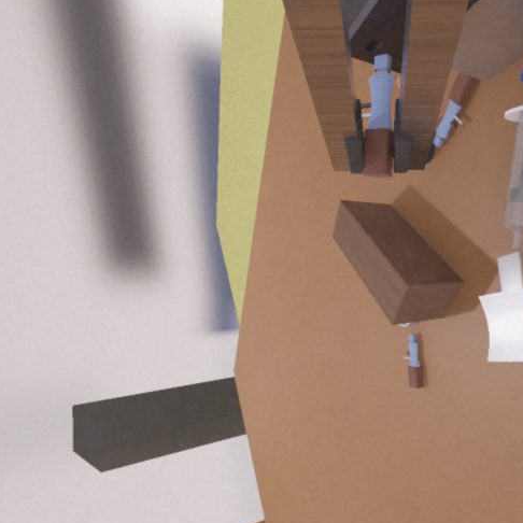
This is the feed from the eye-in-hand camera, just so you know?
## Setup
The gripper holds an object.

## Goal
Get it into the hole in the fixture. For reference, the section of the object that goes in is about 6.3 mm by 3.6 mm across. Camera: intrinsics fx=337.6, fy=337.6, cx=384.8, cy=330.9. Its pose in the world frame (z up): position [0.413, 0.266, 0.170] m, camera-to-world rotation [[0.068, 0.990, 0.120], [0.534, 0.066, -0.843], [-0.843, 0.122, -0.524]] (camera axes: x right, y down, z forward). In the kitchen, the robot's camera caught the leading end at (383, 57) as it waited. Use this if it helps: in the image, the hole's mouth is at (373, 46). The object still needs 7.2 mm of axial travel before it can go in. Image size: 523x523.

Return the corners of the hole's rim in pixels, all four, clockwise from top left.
(372, 39), (382, 42), (373, 53), (364, 50)
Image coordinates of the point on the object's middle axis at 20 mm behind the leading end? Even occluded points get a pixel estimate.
(380, 113)
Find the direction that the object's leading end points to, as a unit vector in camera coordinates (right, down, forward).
[0.06, -0.95, -0.30]
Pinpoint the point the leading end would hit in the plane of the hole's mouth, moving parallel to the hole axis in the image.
(382, 37)
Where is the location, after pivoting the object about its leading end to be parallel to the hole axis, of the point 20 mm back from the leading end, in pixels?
(385, 109)
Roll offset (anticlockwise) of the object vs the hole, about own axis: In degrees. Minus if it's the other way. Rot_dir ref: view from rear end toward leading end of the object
-31
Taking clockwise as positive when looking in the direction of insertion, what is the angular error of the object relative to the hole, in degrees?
31°
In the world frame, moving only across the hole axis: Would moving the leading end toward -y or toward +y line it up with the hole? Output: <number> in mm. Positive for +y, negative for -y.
-6
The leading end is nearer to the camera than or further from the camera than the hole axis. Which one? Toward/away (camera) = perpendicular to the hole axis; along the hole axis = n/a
Nearer
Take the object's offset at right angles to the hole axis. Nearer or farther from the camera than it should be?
nearer
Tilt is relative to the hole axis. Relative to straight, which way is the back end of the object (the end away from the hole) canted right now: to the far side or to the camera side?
Far side
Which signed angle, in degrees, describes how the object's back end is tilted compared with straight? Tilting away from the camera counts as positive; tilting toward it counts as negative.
+10°
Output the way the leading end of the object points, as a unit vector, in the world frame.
[-0.98, 0.22, -0.01]
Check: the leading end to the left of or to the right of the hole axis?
Right
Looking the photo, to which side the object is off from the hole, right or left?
Right
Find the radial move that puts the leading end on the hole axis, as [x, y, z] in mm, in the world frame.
[-0.1, -6.2, 0.6]
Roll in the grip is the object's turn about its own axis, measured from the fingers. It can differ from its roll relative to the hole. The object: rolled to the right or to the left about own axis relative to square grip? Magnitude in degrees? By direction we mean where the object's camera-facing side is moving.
27° left
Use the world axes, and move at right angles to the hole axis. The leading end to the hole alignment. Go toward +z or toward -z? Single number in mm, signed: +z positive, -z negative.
1
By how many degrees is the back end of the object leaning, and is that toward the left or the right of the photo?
7°, toward the left.
